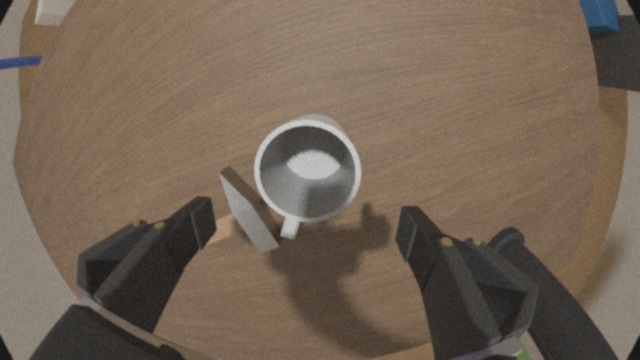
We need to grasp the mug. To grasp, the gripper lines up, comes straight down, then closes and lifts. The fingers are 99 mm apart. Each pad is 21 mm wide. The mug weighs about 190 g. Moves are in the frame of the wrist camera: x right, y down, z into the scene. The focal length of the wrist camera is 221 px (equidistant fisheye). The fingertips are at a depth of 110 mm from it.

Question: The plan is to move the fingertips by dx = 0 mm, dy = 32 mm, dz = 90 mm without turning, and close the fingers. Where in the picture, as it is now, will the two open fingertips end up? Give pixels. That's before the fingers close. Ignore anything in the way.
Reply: [258, 233] and [363, 238]

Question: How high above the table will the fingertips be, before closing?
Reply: 53 mm

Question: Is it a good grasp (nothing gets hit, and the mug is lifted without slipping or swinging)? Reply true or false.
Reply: false
